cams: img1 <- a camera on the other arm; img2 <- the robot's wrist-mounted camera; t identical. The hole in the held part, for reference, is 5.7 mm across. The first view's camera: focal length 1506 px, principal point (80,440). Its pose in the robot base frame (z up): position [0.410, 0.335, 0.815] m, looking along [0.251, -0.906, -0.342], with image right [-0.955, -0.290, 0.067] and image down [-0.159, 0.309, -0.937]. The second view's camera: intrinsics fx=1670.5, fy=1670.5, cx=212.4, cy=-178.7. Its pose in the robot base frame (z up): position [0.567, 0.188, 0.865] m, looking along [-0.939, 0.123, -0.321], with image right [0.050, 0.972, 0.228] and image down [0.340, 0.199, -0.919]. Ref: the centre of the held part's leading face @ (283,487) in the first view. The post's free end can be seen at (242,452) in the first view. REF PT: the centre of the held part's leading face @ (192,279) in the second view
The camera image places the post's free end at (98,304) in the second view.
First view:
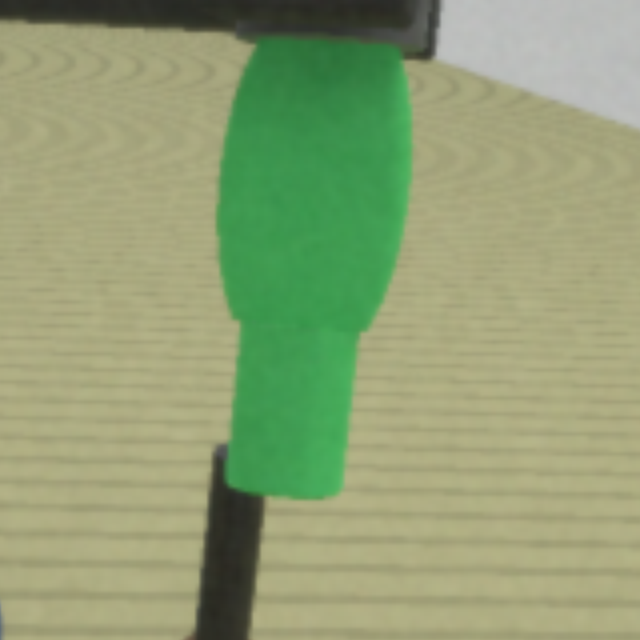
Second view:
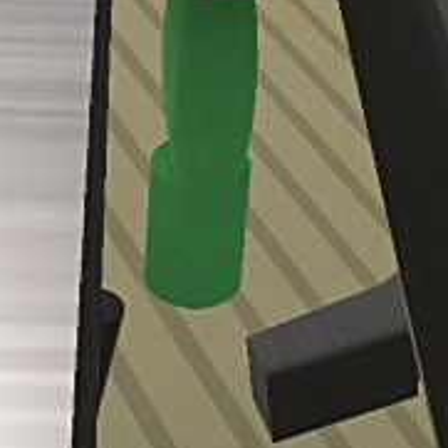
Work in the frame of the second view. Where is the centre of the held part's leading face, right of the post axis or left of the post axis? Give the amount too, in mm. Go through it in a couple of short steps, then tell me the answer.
Bottom at (192,279), post at (98,304)
Gap along the axis ≈ 0.9 mm
Pushed straight on, it lands at (190,287)
Its miss has a component of 84.5 px right
Scale that way ≈ 10.11 px/mm
Offset = 84.5 / 10.11 = 8.4 mm
Answer: Right, 8.4 mm
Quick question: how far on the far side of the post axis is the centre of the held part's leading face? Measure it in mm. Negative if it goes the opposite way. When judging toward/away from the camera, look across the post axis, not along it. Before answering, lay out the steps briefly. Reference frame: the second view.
The second view: bottom at (192,279), post at (98,304)
The first view: bottom at (283,487), post at (242,452)
Let g be the gap along the axis, d the offset away from the second view's camera, and s the offset to the right in the second view
s ≈ 8.4 mm
In the second view it looks 4.5 mm out along the axis: 0.82 g + 0.58 d - 0.02 s = 4.5
In the first view it looks 3.7 mm across the axis (right is positive): 0.95 d - 0.32 s = 3.7
Solving: g = 0.9 mm, d = 6.7 mm
Answer: 6.7
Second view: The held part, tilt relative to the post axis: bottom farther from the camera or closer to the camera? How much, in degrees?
Farther, 4°
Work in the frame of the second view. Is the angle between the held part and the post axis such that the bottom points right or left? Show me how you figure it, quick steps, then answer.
Bottom at (192,279)
30 mm back along its center line: (211,16)
If it were straight, that would be at (263,16)
The difference has a component of 50.4 px left
At about 10.61 px/mm, that's 50.4 / 10.61 = 4.8 mm
Its rear end leans asin(4.8 / 30) = 9° that way, so its bottom points right
Answer: Right
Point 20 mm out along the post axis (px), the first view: (266,236)
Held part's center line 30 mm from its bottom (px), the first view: (320,125)
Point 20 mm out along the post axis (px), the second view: (142,126)
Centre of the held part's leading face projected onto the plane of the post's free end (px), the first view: (281,497)
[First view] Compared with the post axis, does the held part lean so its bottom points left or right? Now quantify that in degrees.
Right, 1°
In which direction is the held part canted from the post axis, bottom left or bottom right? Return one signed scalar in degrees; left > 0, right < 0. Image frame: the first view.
-1
